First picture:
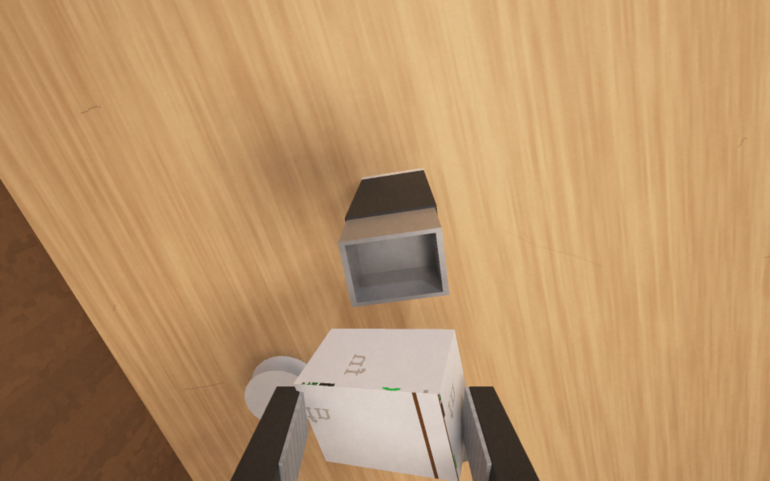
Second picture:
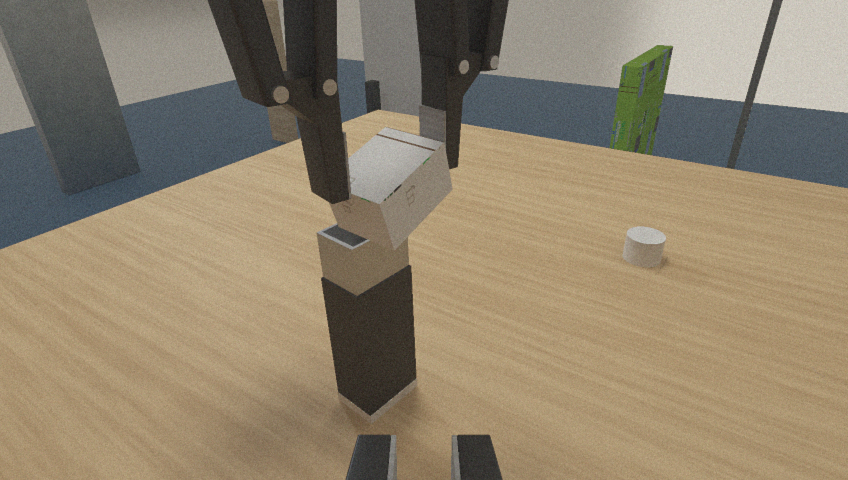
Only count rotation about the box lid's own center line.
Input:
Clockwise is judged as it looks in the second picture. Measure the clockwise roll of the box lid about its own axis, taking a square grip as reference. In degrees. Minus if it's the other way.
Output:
-14

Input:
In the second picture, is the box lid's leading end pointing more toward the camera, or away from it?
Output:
away

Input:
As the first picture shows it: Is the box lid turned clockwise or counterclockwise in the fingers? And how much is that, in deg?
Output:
14 deg counterclockwise

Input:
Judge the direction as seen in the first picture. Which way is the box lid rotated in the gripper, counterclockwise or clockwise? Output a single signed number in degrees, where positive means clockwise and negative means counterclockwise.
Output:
-14

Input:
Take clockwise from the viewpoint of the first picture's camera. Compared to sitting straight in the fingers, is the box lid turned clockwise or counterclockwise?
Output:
counterclockwise
